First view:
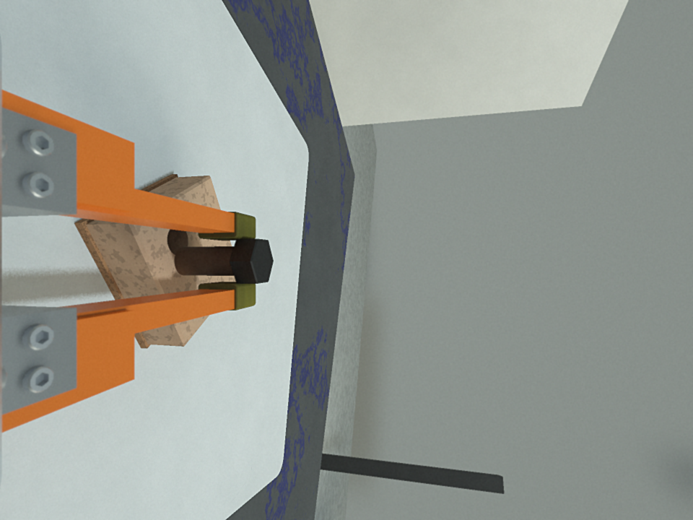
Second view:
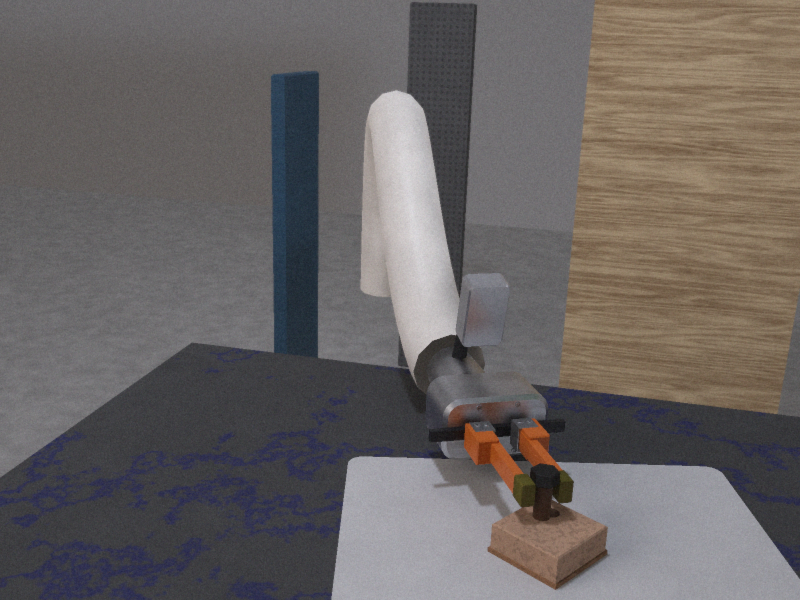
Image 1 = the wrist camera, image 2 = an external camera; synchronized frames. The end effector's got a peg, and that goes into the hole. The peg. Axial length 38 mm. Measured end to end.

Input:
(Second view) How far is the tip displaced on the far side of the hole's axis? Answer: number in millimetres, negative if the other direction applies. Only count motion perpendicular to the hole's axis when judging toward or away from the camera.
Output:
-7

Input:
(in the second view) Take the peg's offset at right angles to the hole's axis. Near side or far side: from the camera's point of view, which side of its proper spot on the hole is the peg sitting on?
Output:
Near side

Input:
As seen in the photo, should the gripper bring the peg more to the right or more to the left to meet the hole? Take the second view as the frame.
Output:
It should bring it more to the right.

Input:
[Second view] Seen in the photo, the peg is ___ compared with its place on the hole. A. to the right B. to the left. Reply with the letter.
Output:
B

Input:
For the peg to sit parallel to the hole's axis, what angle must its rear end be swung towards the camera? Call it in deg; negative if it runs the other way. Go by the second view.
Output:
0.0

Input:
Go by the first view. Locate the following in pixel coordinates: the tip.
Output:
(184, 261)

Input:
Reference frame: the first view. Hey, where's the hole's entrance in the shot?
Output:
(178, 240)

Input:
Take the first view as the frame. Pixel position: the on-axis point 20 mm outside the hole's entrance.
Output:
(219, 239)

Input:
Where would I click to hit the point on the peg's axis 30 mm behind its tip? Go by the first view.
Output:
(245, 261)

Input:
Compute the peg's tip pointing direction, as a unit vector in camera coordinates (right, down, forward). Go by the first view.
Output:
[-0.98, 0.00, 0.22]

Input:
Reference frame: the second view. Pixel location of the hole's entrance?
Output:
(550, 512)

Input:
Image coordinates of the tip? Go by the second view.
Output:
(541, 516)

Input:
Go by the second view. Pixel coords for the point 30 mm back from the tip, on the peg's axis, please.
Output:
(544, 480)

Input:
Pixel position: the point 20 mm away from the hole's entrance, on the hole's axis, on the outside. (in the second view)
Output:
(552, 488)

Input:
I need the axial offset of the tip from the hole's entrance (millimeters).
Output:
0 mm

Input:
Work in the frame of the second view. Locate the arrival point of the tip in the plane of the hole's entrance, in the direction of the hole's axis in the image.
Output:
(541, 516)

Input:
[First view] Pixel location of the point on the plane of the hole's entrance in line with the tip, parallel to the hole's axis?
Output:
(183, 261)
